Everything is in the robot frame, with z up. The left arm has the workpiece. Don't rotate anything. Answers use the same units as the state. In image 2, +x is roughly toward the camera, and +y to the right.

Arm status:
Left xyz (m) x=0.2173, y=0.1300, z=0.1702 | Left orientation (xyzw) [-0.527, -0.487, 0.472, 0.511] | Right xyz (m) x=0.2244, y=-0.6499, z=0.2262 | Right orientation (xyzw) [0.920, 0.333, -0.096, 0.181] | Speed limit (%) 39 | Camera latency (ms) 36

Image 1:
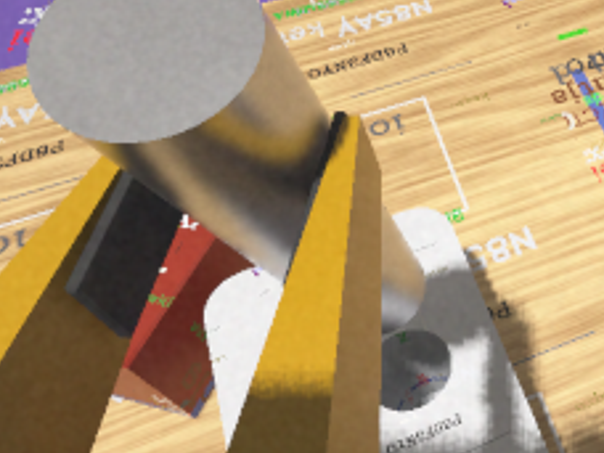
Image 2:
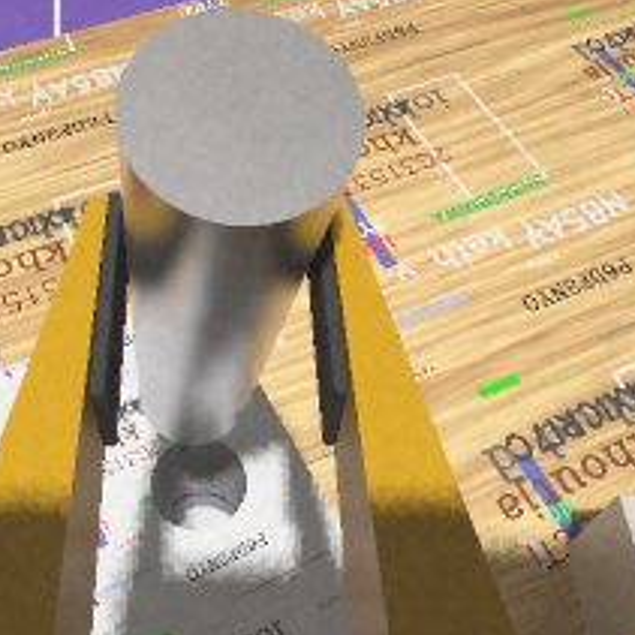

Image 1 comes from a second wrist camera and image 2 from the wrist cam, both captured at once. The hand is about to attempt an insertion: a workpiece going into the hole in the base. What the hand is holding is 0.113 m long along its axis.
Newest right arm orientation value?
[0.920, 0.333, -0.096, 0.181]

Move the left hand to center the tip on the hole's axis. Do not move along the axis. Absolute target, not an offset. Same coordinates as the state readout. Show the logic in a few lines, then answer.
Now at x=0.2173, y=0.1300, z=0.1702
Move by x=0.0051, y=-0.0002, z=0.0000
x: 0.2173 + 0.0051 = 0.2224
y: 0.1300 - 0.0002 = 0.1298
z: 0.1702 + 0.0000 = 0.1702
=> x=0.2224, y=0.1298, z=0.1702

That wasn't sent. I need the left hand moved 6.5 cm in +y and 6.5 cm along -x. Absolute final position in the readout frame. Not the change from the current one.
x=0.1523, y=0.1950, z=0.1702
